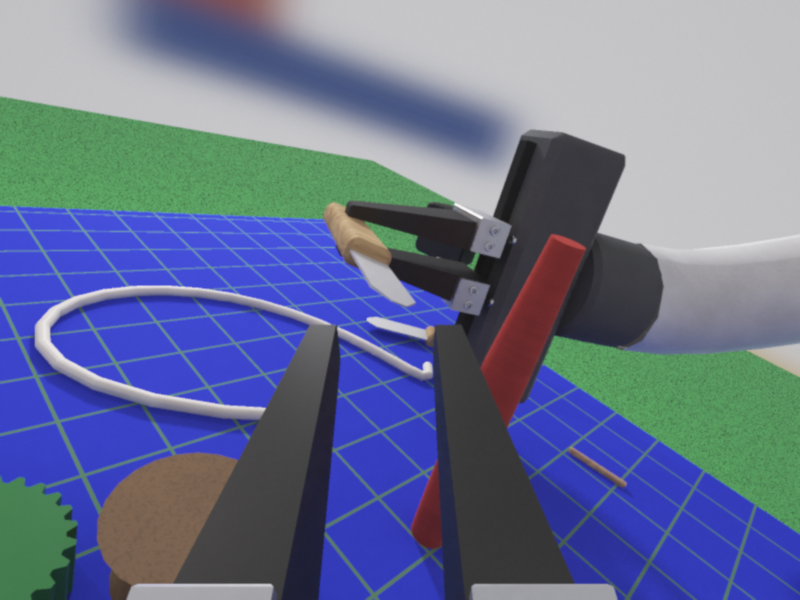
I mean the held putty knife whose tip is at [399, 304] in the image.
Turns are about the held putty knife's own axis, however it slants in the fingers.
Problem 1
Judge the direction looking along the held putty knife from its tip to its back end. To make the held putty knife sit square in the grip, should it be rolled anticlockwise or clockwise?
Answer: Anticlockwise

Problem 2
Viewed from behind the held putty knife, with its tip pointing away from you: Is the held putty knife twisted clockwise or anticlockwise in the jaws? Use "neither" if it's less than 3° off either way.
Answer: Anticlockwise
